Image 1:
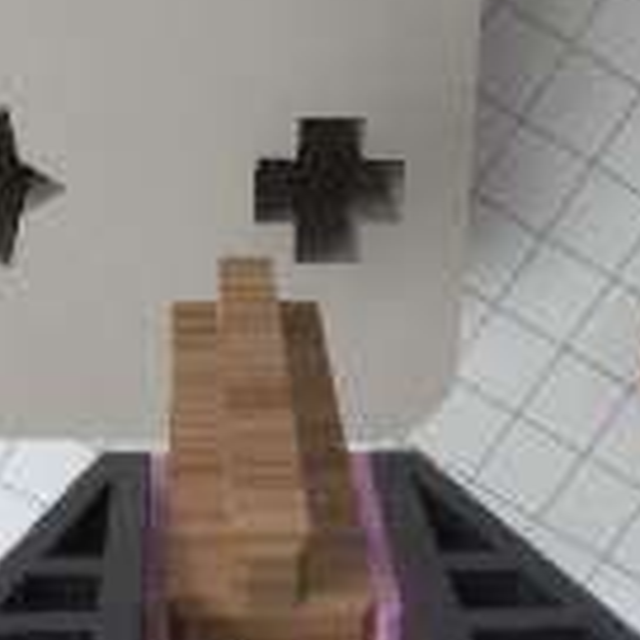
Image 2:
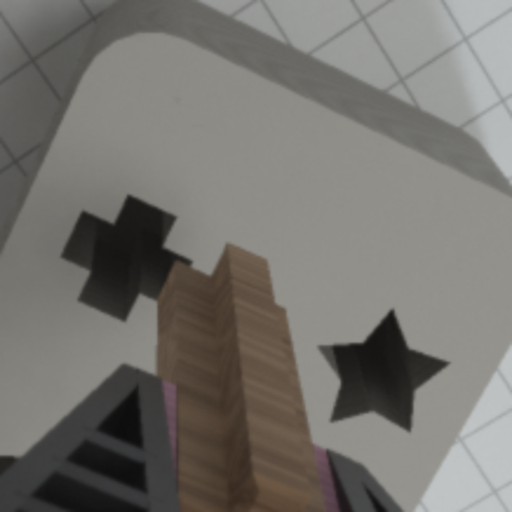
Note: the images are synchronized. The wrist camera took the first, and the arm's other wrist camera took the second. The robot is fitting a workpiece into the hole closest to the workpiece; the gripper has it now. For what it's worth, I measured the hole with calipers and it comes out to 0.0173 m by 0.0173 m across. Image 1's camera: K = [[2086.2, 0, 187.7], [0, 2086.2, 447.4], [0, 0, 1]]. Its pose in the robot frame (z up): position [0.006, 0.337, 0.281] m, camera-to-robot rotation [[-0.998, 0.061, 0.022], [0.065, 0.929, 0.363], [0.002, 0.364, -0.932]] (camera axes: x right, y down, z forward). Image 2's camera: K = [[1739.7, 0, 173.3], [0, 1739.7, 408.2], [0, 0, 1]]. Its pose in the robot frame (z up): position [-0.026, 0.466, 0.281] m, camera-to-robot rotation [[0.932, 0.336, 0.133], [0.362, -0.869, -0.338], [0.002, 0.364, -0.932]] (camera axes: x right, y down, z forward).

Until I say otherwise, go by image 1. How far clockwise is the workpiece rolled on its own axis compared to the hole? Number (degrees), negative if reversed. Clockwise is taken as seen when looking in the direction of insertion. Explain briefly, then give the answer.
Across its tip, its midline runs from [183, 323] to [306, 322]
Matched to the hole, that would run from [183, 322] to [305, 323]
So it's rolled about 1° counterclockwise
Final answer: -1
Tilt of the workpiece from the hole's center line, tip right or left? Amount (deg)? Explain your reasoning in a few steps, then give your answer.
Tip at [244, 322]
50 mm back along its center line: [260, 507]
If it were straight, that would be at [260, 507]
The difference has a component of 0.0 px left
At about 11.98 px/mm, that's 0.0 / 11.98 = 0.0 mm
Its tail end leans asin(0.0 / 50) = 0° that way
Final answer: 0 degrees
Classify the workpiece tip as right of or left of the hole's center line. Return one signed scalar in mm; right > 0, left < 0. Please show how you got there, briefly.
Tip at [244, 322], hole at [329, 191]
Gap along the axis ≈ 26.6 mm
Pushed straight in, it lands at [238, 253]
Its miss has a component of 99.8 px left
Scale that way ≈ 8.57 px/mm
Offset = 99.8 / 8.57 = 11.6 mm
Final answer: -11.6
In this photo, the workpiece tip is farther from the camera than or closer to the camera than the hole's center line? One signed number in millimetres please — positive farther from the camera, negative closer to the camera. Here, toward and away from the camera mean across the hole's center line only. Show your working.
Image 1: tip at [244, 322], hole at [329, 191]
Image 2: tip at [221, 301], hole at [126, 259]
Let g be the gap along the axis, d the offset away from image 1's camera, and s the offset to the right in image 1
s ≈ -11.7 mm
In image 1 it looks 11.0 mm out along the axis: 0.26 g + 0.96 d + 0.09 s = 11.0
In image 2 it looks 4.3 mm out along the axis: 0.28 g - 0.95 d - 0.16 s = 4.3
Solving: g = 26.7 mm, d = 5.3 mm
Final answer: 5.3
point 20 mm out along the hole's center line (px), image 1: [341, 238]
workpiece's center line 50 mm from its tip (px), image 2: [235, 454]
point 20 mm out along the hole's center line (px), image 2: [123, 302]
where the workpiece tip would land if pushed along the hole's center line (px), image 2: [216, 243]
